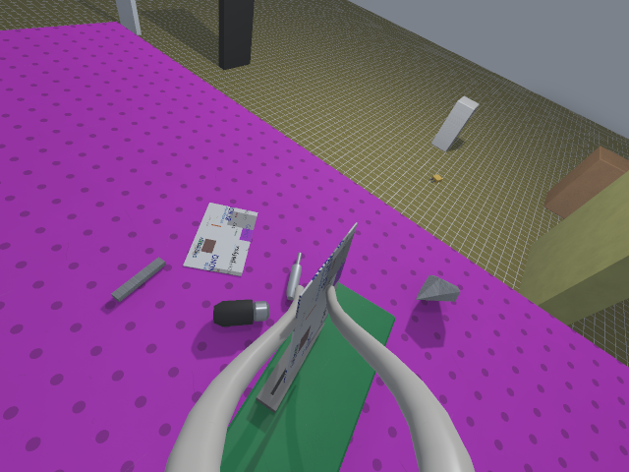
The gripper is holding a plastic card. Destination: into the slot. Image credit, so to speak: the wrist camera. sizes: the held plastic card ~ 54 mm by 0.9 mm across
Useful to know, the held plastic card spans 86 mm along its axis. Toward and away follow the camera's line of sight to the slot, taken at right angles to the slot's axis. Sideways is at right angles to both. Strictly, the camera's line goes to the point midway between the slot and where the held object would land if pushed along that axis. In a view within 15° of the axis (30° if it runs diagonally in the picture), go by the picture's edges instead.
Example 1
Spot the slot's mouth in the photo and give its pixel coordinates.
(294, 356)
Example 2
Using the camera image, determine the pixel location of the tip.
(307, 346)
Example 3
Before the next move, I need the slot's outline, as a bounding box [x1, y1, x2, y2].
[271, 324, 313, 394]
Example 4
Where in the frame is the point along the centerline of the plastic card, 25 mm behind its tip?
(313, 325)
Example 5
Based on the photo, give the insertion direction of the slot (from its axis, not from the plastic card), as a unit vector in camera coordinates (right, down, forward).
[-0.23, 0.61, 0.76]
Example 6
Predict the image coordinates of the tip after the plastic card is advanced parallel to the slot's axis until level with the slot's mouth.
(301, 355)
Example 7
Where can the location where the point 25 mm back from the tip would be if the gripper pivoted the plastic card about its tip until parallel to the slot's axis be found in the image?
(317, 331)
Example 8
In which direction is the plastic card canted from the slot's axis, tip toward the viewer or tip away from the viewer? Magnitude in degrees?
3 degrees toward
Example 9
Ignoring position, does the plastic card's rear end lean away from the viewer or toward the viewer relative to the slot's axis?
away
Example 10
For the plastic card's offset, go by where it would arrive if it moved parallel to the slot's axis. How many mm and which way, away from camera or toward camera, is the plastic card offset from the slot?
3.3 mm away from the camera.
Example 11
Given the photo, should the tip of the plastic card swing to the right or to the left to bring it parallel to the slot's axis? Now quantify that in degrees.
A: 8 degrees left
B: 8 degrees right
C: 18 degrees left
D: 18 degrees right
A
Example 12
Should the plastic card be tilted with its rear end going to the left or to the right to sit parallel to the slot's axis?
right
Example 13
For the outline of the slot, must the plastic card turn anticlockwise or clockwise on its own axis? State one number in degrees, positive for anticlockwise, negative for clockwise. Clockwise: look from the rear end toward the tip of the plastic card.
3
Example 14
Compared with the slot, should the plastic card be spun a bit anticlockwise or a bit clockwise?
anticlockwise
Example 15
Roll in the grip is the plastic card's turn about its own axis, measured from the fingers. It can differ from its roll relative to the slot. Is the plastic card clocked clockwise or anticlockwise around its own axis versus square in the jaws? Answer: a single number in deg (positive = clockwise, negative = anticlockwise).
30
